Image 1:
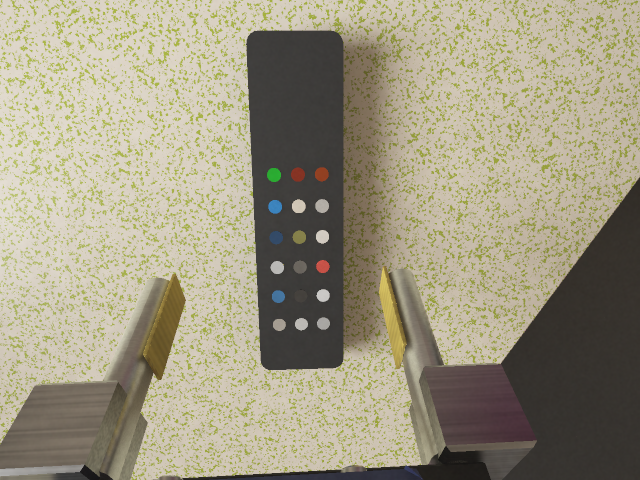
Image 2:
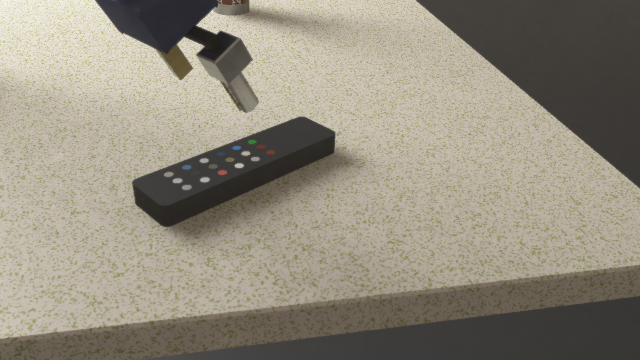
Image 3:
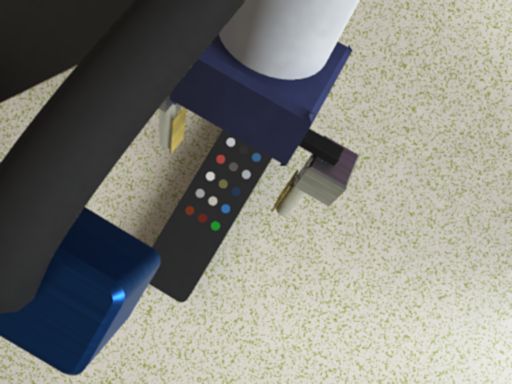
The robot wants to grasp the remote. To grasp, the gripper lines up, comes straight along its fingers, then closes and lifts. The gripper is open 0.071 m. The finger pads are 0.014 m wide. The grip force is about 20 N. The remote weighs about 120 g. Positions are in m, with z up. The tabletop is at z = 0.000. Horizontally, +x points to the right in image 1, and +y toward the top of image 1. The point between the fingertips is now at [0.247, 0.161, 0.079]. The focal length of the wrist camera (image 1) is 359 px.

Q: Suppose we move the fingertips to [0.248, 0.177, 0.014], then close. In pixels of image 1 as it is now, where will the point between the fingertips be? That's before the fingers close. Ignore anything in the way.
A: [290, 217]

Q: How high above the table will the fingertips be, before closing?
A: 0.014 m

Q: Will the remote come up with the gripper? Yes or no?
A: Yes

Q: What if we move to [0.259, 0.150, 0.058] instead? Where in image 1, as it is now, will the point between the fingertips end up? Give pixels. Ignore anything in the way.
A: [312, 292]

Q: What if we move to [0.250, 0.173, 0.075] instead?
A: [288, 248]
